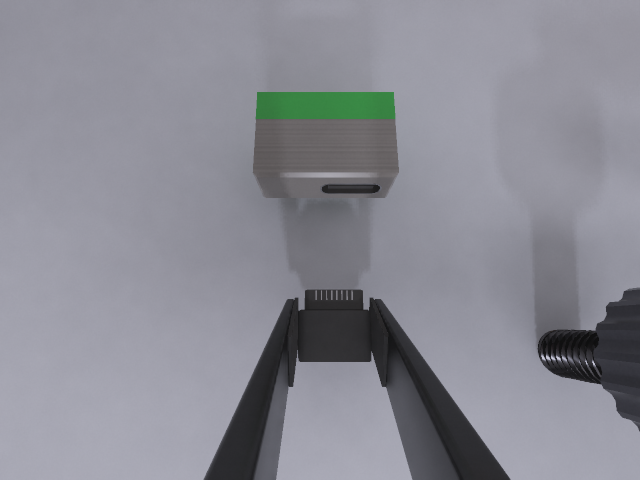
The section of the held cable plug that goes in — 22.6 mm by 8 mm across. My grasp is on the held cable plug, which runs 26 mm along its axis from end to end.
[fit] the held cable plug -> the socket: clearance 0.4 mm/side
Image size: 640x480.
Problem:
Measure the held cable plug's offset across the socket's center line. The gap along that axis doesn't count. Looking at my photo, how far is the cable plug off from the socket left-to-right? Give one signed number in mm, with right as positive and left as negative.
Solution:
-8 mm
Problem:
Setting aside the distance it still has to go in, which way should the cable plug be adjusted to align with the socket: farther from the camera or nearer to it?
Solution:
Nearer
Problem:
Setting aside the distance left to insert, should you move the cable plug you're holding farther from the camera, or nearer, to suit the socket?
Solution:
Nearer
